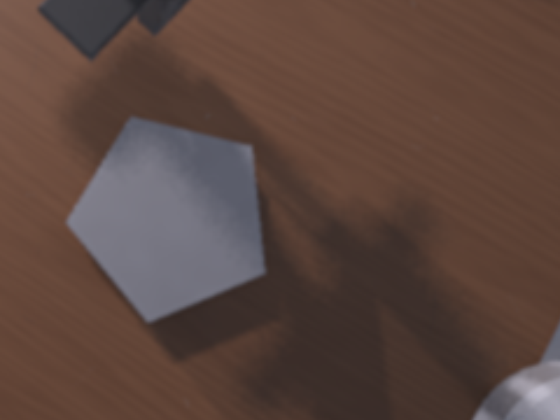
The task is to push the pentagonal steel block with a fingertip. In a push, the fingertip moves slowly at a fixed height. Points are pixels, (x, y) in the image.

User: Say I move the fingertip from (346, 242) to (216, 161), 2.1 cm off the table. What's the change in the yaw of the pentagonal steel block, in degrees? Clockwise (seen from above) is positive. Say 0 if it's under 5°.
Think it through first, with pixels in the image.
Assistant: In the image, it goes mostly left.
The center of mass is at (167, 213).
The push's line passes above the center of mass.
Pushing left, above the center of mass, turns it counterclockwise.
Answer: -26
